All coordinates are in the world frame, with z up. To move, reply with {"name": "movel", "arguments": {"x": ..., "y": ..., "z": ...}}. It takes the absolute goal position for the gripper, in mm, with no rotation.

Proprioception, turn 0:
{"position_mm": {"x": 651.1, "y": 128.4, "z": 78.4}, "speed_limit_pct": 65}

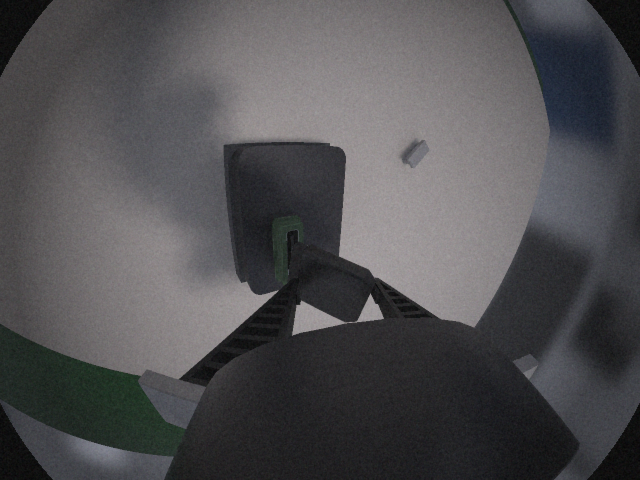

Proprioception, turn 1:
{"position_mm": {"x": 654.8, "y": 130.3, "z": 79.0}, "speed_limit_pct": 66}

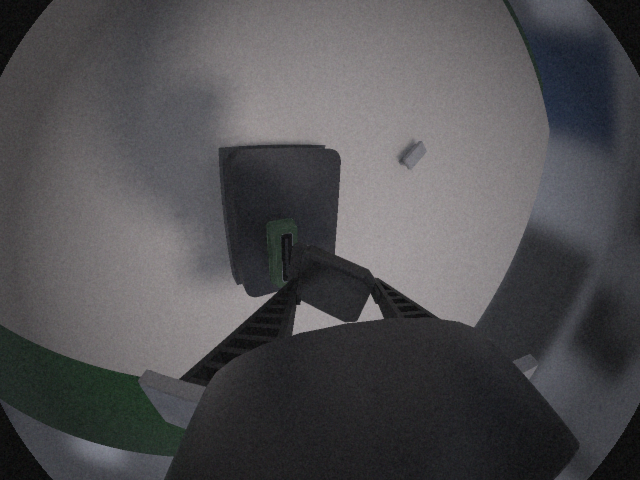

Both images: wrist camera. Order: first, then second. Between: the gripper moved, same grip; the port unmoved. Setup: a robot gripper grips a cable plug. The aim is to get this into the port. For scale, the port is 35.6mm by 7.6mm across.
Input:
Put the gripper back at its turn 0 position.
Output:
{"name": "movel", "arguments": {"x": 651.1, "y": 128.4, "z": 78.4}}
